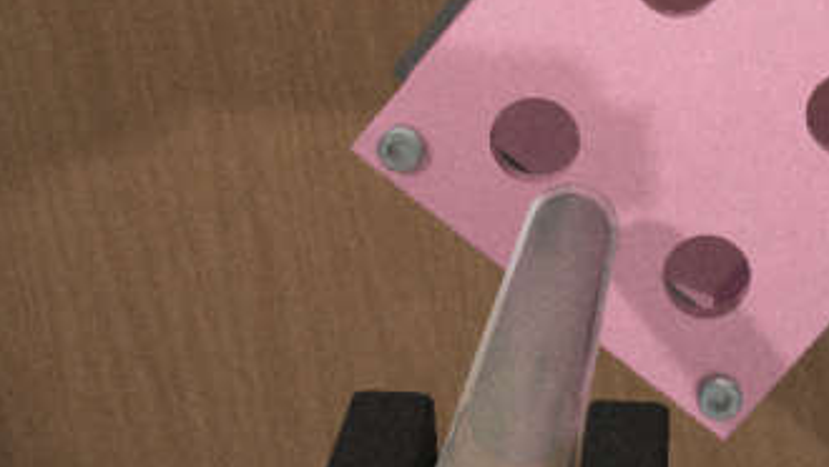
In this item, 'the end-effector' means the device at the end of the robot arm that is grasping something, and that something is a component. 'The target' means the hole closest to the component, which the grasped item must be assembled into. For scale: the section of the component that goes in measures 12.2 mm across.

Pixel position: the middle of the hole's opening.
x=535, y=140
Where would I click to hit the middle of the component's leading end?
x=572, y=225
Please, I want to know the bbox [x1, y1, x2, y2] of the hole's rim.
[489, 97, 580, 183]
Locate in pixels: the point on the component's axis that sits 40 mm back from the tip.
x=520, y=420
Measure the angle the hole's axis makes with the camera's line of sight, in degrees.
24 degrees
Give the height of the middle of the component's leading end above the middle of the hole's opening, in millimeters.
14.1 mm
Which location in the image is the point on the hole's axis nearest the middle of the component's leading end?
x=517, y=183
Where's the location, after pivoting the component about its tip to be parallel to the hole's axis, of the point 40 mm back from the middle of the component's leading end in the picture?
x=520, y=418
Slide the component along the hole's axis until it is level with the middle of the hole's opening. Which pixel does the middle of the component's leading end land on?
x=584, y=179
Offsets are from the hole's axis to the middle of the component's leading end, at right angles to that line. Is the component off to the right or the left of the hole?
It's off to the right.
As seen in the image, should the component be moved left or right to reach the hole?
Left
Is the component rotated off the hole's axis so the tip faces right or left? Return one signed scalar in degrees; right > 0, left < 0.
0
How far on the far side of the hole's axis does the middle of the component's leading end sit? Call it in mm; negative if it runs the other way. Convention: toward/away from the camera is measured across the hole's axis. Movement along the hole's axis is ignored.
3.2
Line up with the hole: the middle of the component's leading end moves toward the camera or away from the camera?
Toward
